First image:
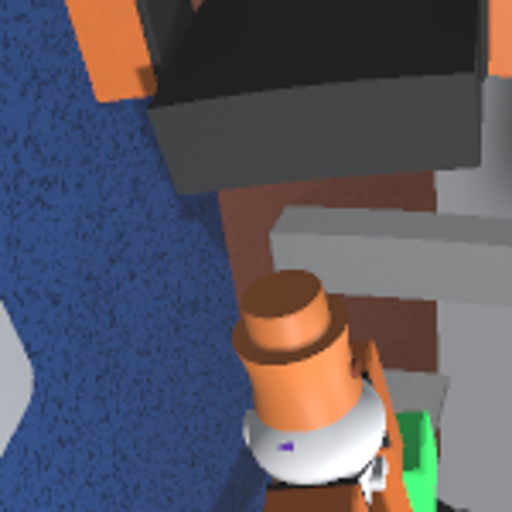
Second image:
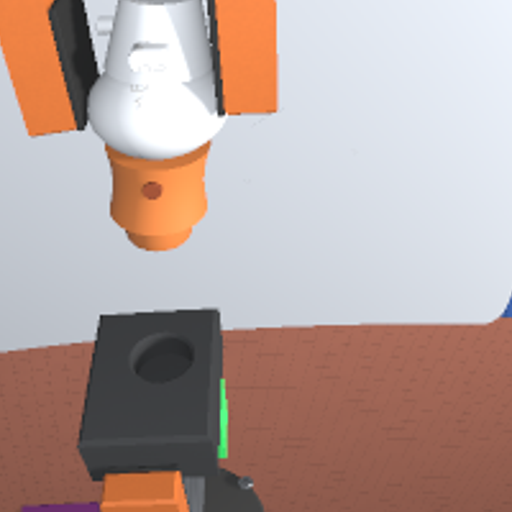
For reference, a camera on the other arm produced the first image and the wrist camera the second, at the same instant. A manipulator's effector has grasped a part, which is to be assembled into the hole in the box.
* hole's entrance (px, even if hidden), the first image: (310, 132)
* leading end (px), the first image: (280, 292)
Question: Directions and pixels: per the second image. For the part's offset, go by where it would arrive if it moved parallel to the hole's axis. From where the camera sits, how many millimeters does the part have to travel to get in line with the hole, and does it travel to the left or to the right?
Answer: 4.9 mm, to the left
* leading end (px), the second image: (159, 231)
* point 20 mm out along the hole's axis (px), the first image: (333, 232)
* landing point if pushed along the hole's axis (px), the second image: (175, 324)
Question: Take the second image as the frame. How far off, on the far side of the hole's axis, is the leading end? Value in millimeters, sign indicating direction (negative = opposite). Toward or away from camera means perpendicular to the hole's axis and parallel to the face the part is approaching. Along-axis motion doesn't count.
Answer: 9.7
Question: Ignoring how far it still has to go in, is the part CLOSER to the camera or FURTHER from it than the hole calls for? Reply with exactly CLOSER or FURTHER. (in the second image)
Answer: FURTHER
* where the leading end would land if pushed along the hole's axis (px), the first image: (236, 151)
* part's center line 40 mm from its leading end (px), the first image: (324, 452)
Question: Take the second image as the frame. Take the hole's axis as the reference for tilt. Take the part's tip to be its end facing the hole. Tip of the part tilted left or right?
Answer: Left
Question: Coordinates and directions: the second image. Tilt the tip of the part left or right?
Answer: Right
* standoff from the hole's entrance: 30.0 mm
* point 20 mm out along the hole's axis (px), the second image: (148, 297)
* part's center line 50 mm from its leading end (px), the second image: (159, 20)
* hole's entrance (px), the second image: (161, 356)
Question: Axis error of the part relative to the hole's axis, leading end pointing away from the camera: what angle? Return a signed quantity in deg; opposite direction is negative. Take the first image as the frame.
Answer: 6.5
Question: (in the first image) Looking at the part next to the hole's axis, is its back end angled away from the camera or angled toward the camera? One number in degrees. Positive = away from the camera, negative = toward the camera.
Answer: -6.5
